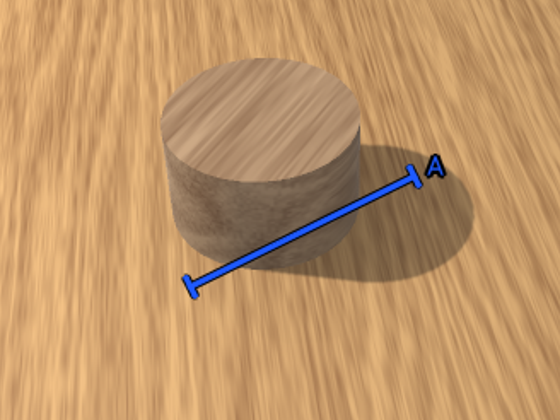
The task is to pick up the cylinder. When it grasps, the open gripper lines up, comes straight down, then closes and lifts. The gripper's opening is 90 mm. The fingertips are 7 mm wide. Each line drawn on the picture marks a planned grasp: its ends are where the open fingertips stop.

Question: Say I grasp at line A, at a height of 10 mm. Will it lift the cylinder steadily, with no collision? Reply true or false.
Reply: false
